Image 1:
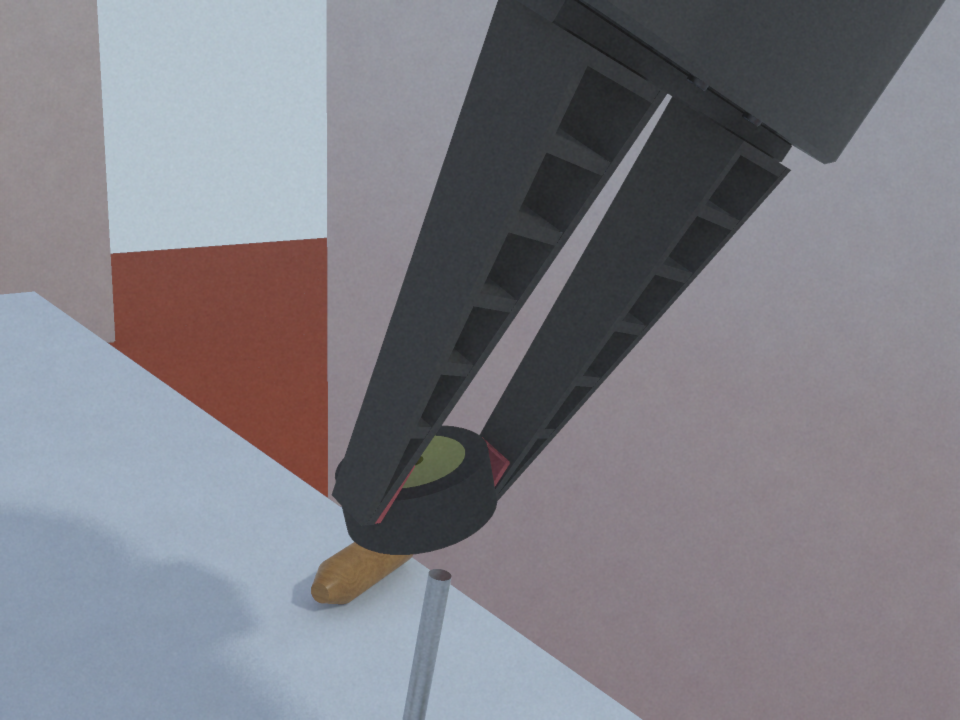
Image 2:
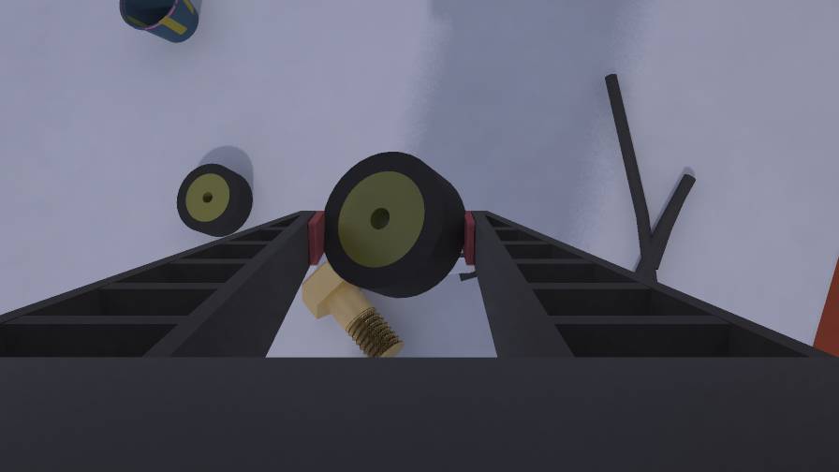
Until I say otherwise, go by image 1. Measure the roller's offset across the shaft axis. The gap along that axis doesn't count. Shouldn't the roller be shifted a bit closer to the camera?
Yes
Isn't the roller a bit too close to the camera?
No
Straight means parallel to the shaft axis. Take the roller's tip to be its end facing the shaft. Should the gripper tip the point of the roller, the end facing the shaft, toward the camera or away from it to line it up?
Toward the camera
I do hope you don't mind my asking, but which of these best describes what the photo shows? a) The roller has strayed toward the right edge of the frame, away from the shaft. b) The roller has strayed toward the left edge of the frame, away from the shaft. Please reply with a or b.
b
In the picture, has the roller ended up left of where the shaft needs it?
Yes
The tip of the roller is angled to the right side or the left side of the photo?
It is angled to the right side.
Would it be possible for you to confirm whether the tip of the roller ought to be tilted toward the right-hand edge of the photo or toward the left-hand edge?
It ought to be tilted toward the left-hand edge.
